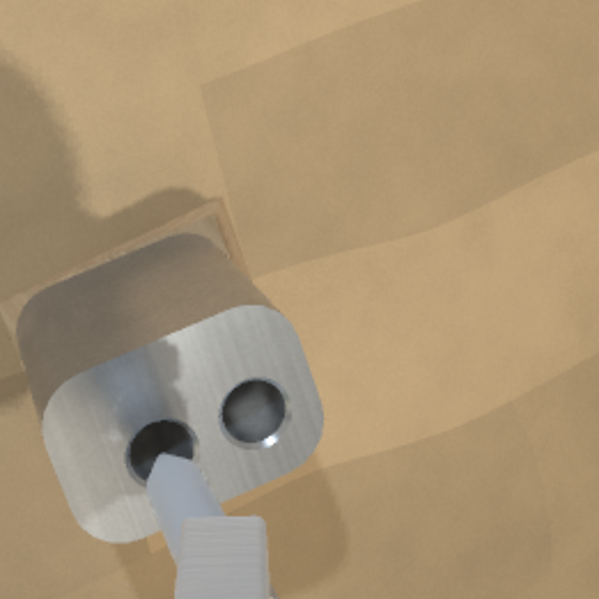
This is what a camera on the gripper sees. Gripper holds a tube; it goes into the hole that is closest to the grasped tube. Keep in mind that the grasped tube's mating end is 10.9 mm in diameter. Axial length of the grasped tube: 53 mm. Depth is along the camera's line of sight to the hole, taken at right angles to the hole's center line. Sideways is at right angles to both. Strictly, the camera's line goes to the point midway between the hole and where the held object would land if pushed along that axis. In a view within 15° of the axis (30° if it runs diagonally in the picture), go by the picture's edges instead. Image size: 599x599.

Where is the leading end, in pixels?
x=163, y=460

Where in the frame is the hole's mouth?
x=162, y=454

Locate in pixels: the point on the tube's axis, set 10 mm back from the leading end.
x=175, y=486

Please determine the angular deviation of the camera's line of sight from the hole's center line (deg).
30

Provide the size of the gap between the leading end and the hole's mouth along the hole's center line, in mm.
2.0

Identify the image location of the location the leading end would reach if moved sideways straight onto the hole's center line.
x=165, y=459

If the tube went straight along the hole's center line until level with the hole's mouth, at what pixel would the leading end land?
x=160, y=455
